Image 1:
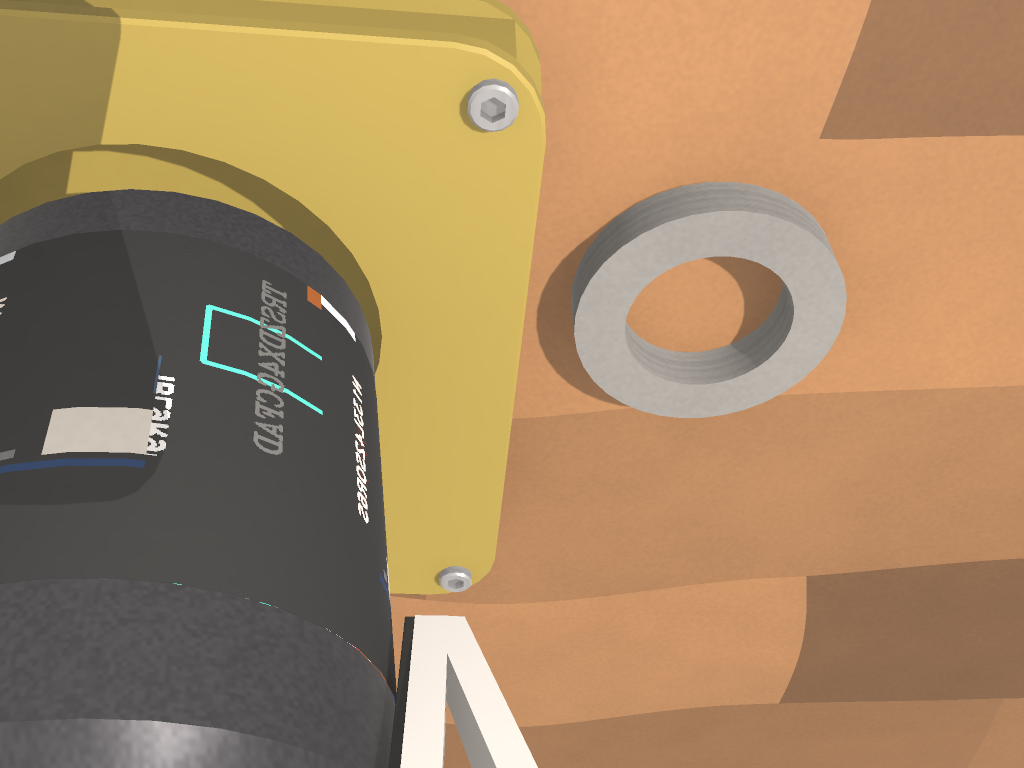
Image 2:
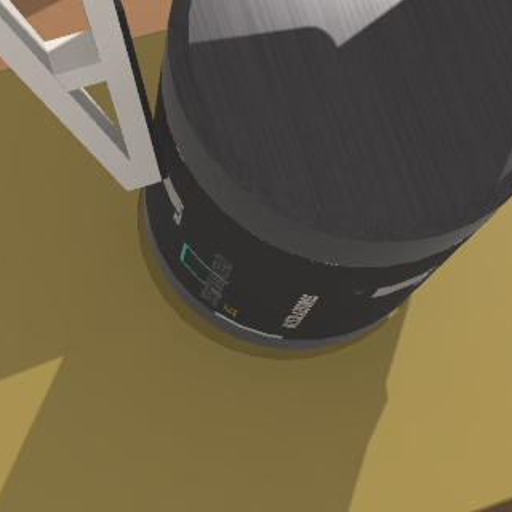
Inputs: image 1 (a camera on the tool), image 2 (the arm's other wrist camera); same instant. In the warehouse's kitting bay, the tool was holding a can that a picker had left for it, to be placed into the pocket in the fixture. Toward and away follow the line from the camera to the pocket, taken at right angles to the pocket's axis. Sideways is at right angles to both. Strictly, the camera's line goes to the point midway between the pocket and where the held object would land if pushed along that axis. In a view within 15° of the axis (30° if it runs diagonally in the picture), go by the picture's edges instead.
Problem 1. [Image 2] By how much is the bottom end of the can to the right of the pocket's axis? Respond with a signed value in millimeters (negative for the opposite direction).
0

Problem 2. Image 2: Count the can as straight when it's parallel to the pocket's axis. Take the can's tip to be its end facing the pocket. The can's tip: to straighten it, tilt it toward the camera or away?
Away, by 3°.

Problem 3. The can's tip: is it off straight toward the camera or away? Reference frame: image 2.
Toward, by 3°.

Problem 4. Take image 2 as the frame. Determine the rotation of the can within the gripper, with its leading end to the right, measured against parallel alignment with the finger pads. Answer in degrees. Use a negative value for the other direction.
-7

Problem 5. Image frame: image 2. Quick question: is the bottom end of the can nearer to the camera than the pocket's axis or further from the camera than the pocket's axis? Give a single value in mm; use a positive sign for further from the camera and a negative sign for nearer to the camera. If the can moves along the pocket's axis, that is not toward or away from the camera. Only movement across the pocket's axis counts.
-1

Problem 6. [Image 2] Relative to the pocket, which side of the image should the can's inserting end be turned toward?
Right
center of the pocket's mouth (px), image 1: (175, 326)
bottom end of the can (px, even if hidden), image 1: (169, 351)
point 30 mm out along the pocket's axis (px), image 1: (100, 540)
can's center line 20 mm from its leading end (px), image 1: (148, 490)
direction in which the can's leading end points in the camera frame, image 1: [-0.14, -0.69, 0.71]
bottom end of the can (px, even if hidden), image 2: (290, 208)
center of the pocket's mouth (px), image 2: (287, 211)
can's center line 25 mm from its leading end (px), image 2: (320, 149)
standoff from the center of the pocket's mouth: 4 mm
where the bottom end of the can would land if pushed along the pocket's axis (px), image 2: (289, 214)
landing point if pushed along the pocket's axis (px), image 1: (176, 330)

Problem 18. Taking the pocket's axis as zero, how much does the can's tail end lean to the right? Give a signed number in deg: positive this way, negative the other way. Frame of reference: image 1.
7
